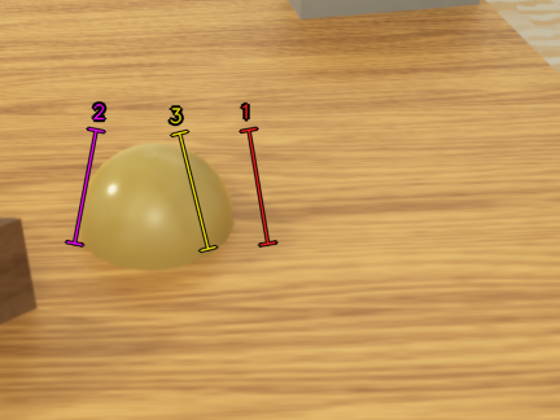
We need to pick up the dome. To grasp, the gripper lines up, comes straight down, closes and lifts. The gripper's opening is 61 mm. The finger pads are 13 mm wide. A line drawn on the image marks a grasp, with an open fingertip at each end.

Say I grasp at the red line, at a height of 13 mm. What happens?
The fingers miss it, and close on air.
